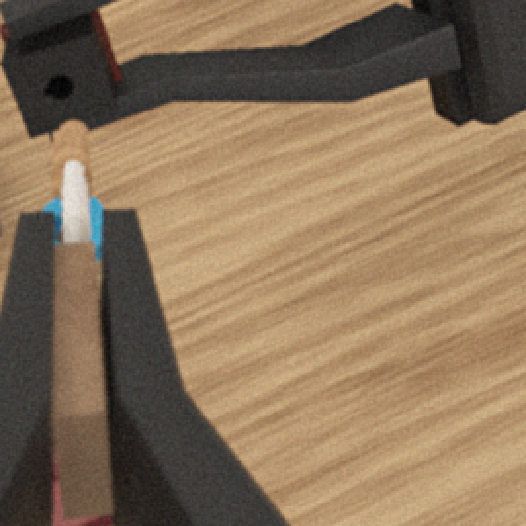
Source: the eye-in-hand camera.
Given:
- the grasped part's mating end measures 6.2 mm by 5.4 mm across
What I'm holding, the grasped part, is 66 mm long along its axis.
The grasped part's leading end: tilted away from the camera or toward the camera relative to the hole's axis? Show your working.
Leading end at x=73, y=132
50 mm back along its center line: x=79, y=344
If it were straight, that would be at x=72, y=329
The difference has a component of 15.9 px away from the camera
At about 7.24 px/mm, that's 15.9 / 7.24 = 2.2 mm
Its back end leans asin(2.2 / 50) = 3° that way, so its leading end points toward the camera
Answer: Toward

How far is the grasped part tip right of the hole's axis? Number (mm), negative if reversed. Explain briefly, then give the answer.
Leading end at x=73, y=132, hole at x=60, y=87
Gap along the axis ≈ 25.3 mm
Pushed straight in, it lands at x=73, y=77
Its miss has a component of 12.8 px right
Scale that way ≈ 4.82 px/mm
Offset = 12.8 / 4.82 = 2.7 mm
Answer: 2.7

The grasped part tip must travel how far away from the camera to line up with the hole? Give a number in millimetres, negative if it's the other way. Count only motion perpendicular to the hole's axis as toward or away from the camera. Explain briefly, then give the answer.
Leading end at x=73, y=132, hole at x=60, y=87
Gap along the axis ≈ 25.3 mm
Pushed straight in, it lands at x=73, y=77
Its miss has a component of 10.6 px toward the camera
Scale that way ≈ 4.45 px/mm
Offset = 10.6 / 4.45 = 2.4 mm
Answer: 2.4

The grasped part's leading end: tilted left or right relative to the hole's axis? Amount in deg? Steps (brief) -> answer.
Leading end at x=73, y=132
50 mm back along its center line: x=79, y=344
If it were straight, that would be at x=72, y=329
The difference has a component of 7.9 px right
At about 8.7 px/mm, that's 7.9 / 8.7 = 0.9 mm
Its back end leans asin(0.9 / 50) = 1° that way, so its leading end points left
Answer: Left, 1 degree
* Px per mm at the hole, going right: 4.8
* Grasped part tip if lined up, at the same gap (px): x=57, y=144
